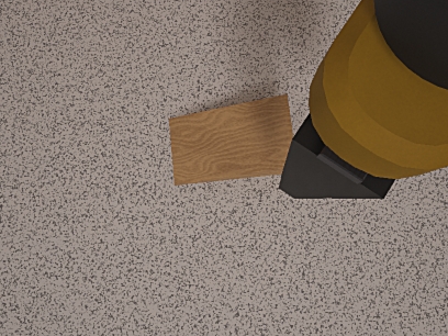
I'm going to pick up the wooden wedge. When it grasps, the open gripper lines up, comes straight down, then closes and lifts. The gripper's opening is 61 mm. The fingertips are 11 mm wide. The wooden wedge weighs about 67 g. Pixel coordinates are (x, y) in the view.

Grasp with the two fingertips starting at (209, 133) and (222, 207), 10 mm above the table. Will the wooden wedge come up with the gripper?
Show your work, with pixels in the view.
Way in: a finger hits the wooden wedge at (215, 130).
Answer: No.
